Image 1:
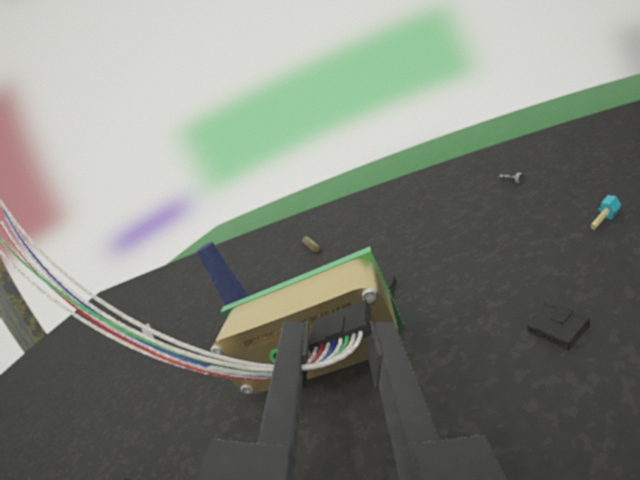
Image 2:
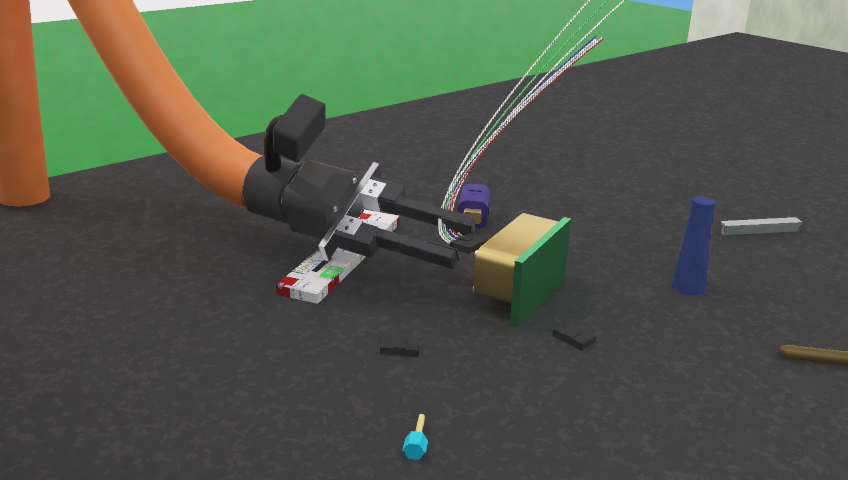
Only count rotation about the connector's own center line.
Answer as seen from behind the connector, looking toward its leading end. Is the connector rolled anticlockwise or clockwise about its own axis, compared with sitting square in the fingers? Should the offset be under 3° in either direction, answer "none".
Anticlockwise
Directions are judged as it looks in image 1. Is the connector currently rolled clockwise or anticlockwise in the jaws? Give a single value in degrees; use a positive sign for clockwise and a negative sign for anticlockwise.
-31.6
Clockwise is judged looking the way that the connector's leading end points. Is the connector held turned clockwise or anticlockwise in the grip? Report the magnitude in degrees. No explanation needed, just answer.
31.6° anticlockwise
